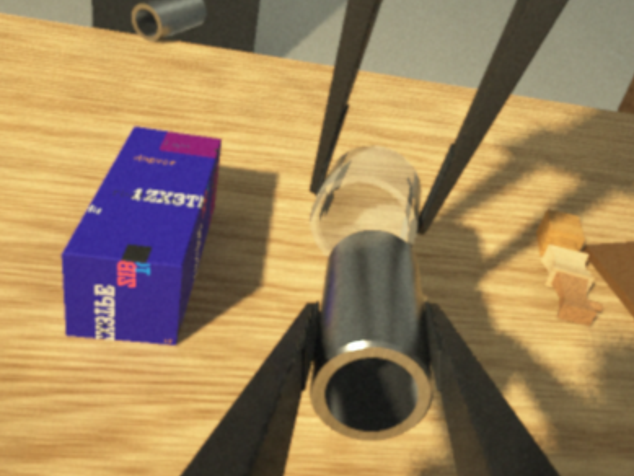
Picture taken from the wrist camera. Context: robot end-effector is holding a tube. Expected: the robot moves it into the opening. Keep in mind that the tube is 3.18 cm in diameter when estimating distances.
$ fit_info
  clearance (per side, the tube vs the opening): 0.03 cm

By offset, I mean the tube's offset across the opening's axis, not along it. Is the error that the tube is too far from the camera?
Yes
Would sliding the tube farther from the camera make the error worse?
Yes
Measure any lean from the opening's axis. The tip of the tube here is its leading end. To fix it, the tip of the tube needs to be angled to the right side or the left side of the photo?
It needs to be angled to the right side.
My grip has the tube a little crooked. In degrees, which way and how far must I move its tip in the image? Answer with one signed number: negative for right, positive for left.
-8°
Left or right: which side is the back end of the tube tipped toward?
Right
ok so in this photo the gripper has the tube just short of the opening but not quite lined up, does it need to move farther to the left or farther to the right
farther to the left
